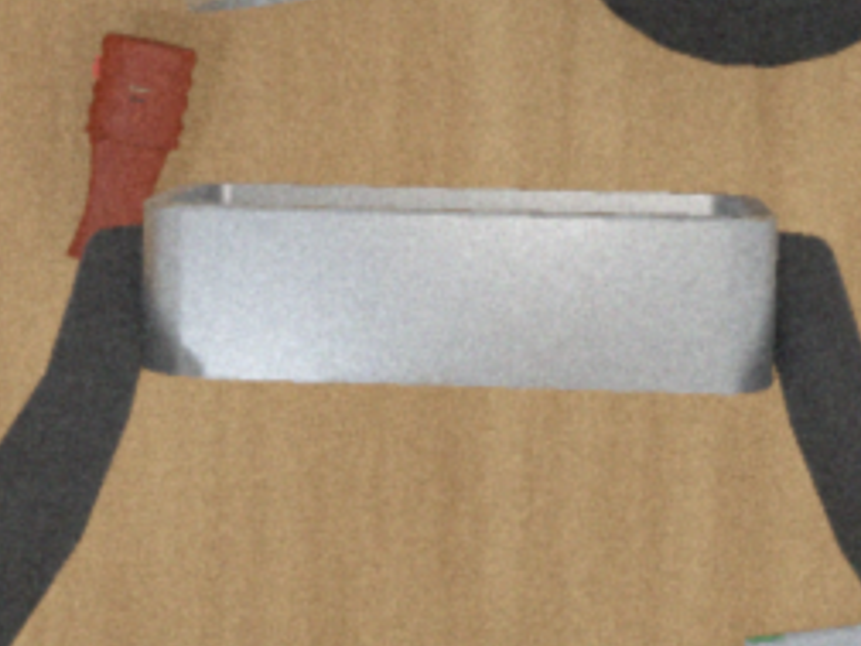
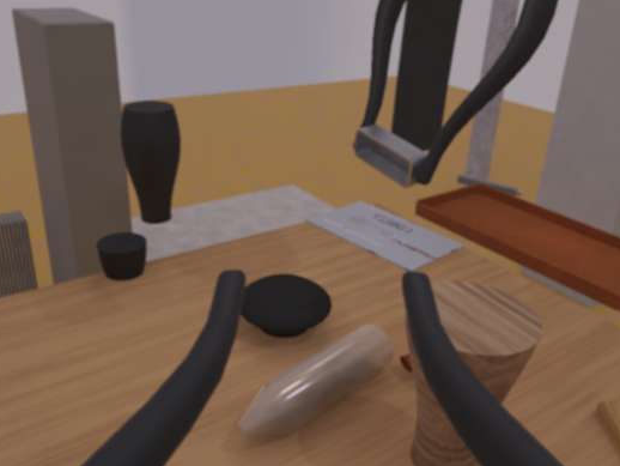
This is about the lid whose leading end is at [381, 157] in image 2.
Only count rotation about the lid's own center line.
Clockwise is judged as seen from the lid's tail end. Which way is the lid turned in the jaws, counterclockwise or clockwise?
Counterclockwise
